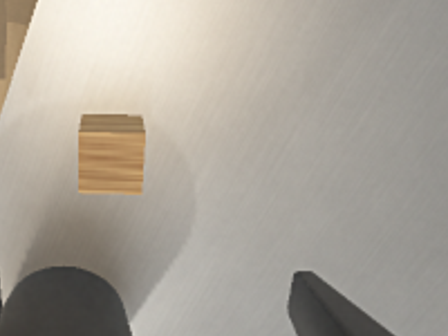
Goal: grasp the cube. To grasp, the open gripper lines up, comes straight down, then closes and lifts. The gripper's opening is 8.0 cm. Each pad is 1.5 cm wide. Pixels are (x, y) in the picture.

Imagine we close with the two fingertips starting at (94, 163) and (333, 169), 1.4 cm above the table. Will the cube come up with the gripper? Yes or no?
No
